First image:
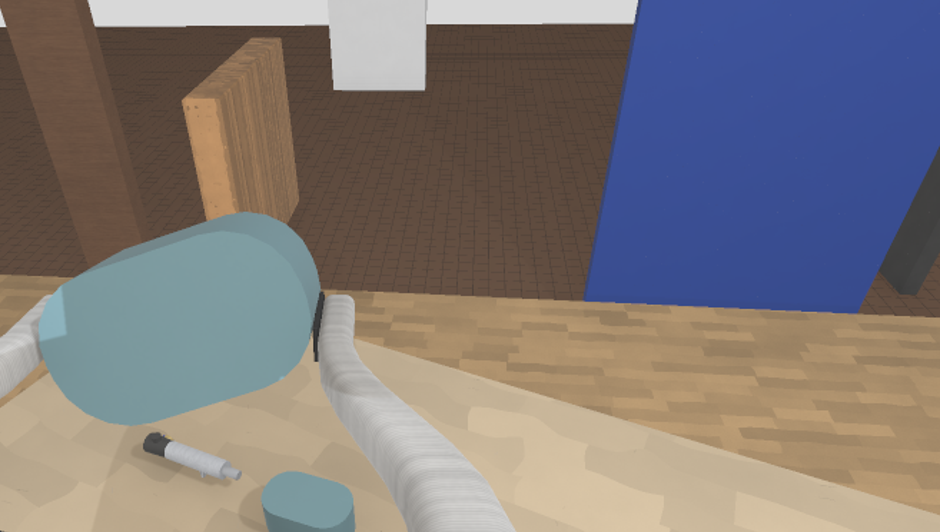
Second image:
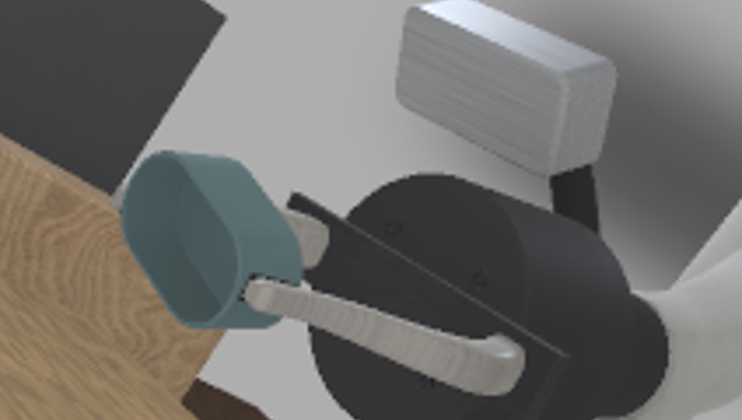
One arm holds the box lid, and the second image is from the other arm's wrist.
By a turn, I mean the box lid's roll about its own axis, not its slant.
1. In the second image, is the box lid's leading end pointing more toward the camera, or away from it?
Toward
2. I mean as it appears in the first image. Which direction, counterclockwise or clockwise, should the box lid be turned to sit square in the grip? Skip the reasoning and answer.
Clockwise
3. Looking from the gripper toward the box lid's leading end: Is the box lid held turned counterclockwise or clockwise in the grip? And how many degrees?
Counterclockwise, 18°
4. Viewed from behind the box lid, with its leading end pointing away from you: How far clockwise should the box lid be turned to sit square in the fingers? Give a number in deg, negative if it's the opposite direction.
18
